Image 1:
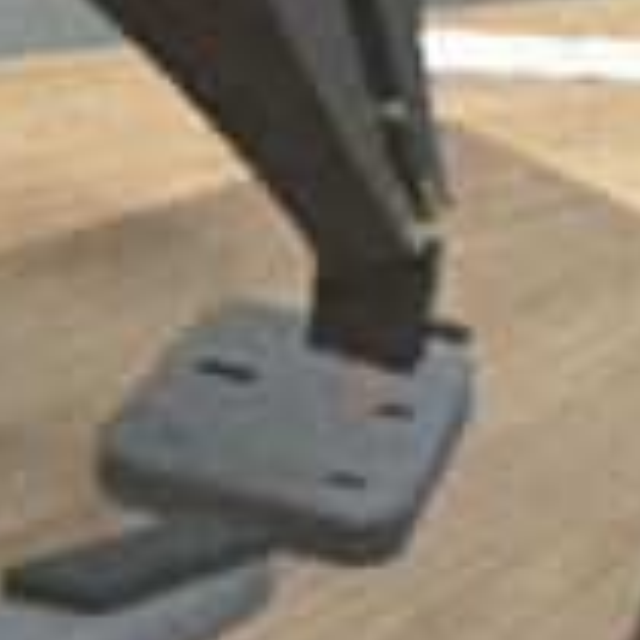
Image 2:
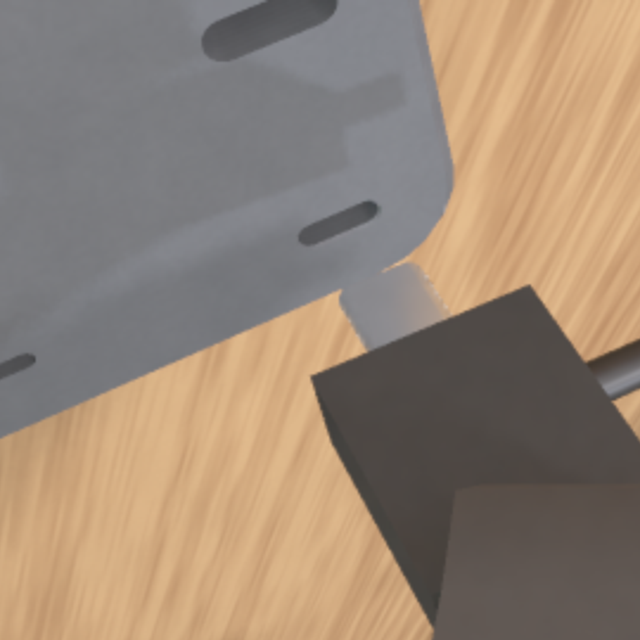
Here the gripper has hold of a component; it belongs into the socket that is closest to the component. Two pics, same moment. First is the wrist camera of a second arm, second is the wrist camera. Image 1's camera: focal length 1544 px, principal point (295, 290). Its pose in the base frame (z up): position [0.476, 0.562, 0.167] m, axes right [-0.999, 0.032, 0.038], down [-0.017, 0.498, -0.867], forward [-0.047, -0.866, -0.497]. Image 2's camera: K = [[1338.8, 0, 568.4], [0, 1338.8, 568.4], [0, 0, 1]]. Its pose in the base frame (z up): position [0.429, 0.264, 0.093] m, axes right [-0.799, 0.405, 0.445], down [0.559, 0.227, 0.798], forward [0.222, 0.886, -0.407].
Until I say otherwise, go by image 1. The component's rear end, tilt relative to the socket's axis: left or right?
Right

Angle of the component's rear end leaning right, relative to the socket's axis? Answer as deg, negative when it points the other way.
3

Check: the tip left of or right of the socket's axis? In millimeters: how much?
Right, 1 mm

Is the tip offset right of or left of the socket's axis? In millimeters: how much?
Right, 1 mm

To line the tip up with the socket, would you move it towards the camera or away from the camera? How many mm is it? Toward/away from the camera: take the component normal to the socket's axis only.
Towards, 5 mm

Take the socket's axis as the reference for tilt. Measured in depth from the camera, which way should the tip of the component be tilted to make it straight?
Away from the camera

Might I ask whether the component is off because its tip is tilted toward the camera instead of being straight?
Yes
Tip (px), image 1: (358, 403)
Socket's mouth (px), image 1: (344, 479)
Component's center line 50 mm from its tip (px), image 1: (397, 122)
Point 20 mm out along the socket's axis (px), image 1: (351, 379)
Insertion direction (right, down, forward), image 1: [-0.04, 0.87, 0.50]
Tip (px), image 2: (379, 284)
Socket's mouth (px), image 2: (339, 225)
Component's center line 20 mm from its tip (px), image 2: (486, 457)
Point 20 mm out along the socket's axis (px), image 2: (430, 392)
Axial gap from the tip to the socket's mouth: 12 mm
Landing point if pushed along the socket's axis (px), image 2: (324, 183)
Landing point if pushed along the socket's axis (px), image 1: (354, 461)

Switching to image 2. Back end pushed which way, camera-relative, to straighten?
Away from the camera.

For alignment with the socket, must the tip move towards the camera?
No

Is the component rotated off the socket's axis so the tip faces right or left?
Left

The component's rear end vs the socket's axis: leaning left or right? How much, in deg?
Right, 2 degrees
